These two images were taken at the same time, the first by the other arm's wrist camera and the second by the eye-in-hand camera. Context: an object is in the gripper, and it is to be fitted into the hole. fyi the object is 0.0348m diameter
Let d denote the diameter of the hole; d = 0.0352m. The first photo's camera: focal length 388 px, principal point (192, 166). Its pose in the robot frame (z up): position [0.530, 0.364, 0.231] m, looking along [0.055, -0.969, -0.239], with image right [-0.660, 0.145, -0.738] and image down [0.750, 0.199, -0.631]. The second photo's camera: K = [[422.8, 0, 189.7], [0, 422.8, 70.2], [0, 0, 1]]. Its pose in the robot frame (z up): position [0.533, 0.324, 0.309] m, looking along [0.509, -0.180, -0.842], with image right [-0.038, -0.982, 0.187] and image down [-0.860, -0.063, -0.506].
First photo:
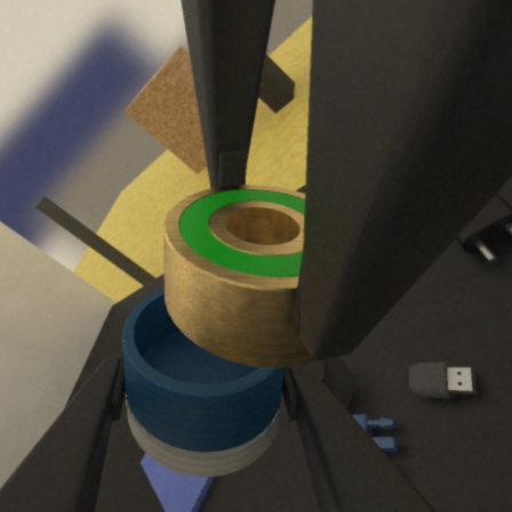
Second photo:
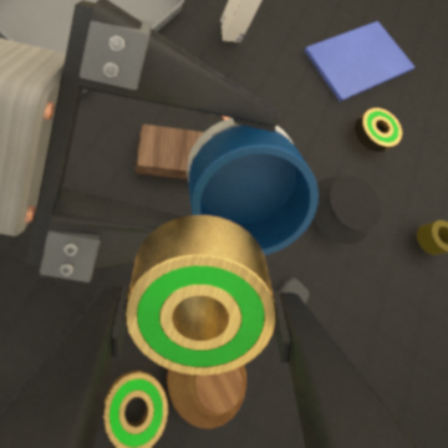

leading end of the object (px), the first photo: (255, 290)
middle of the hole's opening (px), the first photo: (203, 326)
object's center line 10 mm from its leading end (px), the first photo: (259, 245)
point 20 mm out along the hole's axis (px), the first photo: (204, 256)
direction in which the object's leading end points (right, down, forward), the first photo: [-0.02, 0.93, 0.37]
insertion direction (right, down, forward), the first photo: [0.00, 0.96, 0.28]
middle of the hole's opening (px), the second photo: (255, 204)
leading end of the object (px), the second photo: (200, 272)
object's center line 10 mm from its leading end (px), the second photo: (200, 303)
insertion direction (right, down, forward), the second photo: [-0.07, -0.29, 0.96]
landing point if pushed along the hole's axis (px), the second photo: (193, 218)
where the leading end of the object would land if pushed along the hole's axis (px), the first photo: (250, 385)

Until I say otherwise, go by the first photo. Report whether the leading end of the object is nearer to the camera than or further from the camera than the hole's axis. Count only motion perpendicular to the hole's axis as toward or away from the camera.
nearer

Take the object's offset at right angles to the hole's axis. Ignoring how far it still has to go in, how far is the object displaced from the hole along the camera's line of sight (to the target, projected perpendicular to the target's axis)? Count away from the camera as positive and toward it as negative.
-16.8 mm

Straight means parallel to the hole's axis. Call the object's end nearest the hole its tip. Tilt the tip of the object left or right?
Right

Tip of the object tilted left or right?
Left

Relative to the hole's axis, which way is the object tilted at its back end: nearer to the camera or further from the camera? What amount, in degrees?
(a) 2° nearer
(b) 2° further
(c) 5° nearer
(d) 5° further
c

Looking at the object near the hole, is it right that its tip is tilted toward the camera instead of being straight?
No
